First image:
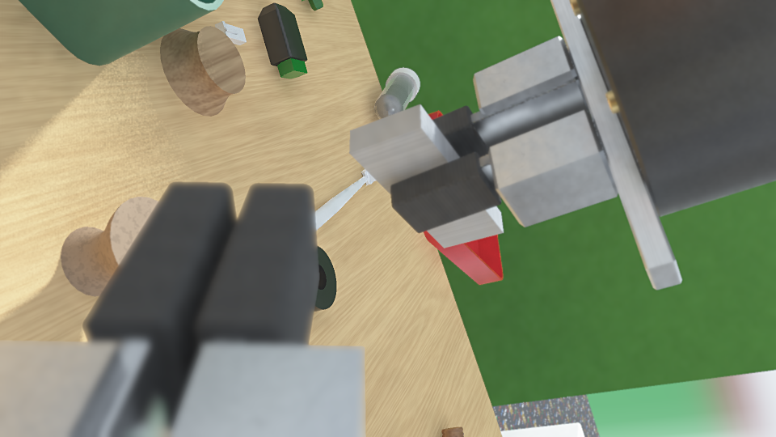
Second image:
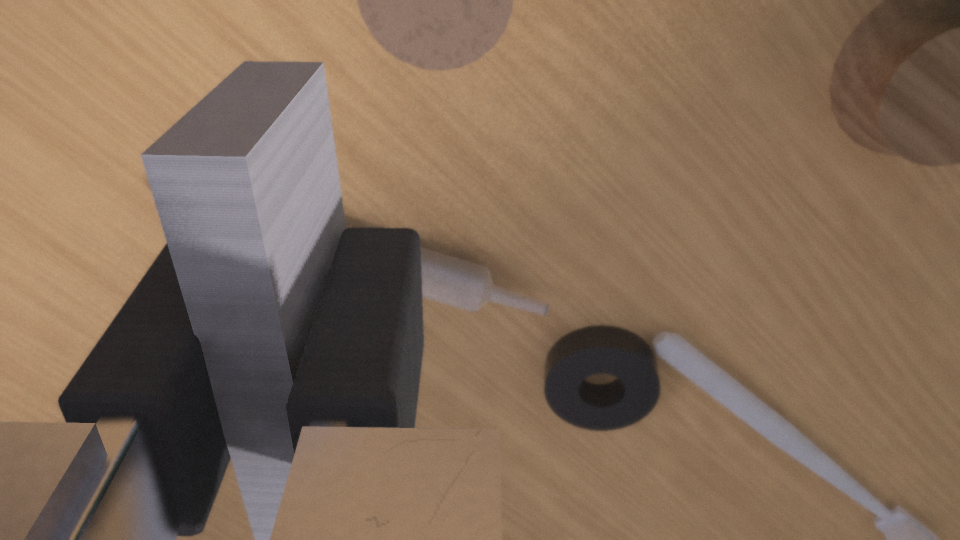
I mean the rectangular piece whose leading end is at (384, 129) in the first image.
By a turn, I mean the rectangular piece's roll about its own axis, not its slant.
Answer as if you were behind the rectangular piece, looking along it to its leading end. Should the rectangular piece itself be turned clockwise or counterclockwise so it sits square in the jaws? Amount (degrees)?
4 deg clockwise
